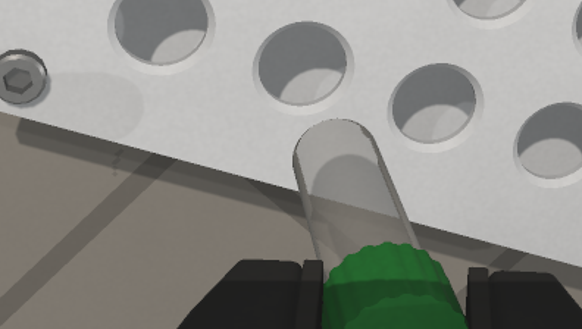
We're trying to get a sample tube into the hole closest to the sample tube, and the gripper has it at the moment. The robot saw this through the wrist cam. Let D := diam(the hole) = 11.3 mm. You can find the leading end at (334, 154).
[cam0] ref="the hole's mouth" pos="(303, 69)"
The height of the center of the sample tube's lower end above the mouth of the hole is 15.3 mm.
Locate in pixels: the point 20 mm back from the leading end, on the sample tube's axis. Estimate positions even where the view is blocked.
(364, 242)
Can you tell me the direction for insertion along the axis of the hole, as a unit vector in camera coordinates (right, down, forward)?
[-0.18, -0.35, 0.92]
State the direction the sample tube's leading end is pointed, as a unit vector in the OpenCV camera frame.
[-0.17, -0.31, 0.93]
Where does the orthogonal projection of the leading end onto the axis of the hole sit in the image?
(322, 125)
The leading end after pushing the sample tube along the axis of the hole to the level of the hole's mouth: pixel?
(314, 96)
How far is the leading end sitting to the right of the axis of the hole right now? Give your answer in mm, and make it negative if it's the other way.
0.2
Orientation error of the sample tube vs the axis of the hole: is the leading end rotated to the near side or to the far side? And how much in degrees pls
far side, 3°
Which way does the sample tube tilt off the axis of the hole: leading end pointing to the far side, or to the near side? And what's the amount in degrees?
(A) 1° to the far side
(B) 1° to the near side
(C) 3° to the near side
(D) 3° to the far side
D
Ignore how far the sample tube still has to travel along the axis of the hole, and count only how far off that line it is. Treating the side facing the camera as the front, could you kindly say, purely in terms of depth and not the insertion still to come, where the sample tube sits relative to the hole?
Behind it
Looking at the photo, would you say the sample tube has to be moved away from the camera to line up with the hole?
No
